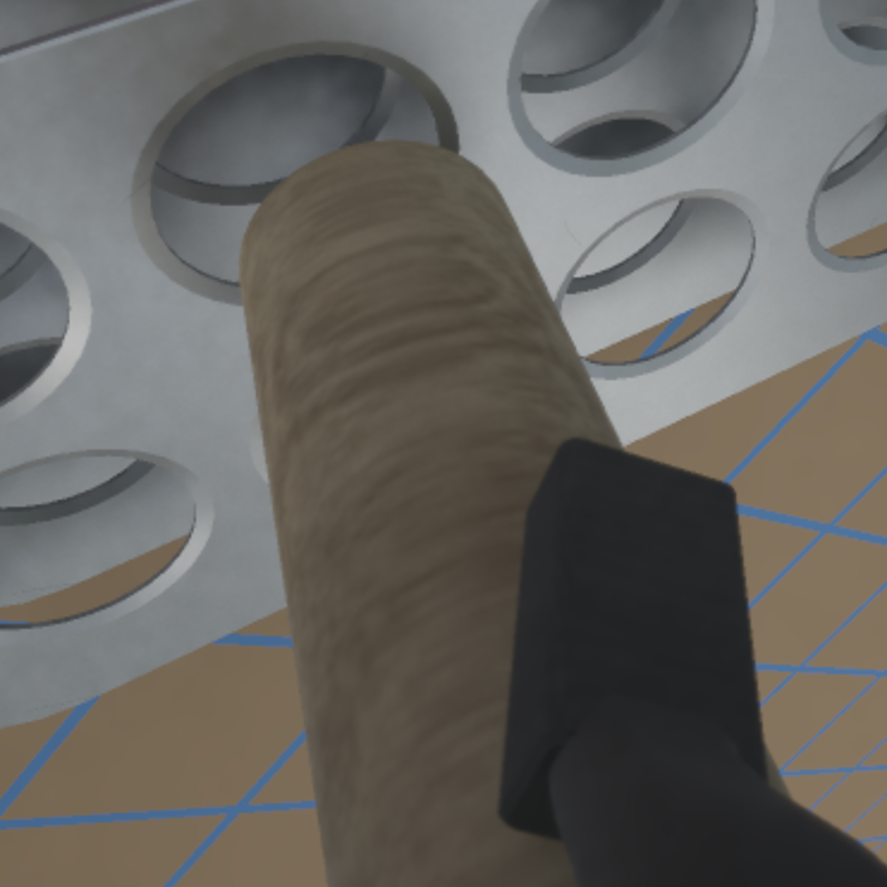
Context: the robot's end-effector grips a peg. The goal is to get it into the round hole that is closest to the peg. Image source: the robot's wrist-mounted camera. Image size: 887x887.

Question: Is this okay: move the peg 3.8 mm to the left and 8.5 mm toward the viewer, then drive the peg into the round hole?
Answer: Not yet. Swing the peg's tail end 5.7 deg to the right and 8.2 deg away from the viewer, pivoting on its tip. Then make that move, and push it straight in.
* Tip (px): (380, 257)
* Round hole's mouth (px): (305, 183)
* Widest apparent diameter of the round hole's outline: 300 px
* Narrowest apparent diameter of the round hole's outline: 223 px
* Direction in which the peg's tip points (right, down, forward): [-0.33, -0.53, 0.78]
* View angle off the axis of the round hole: 40.6 deg
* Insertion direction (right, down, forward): [-0.45, -0.60, 0.67]
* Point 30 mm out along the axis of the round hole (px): (395, 377)
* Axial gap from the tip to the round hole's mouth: 6.8 mm
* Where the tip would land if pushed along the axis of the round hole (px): (361, 219)
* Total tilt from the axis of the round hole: 10.0 deg
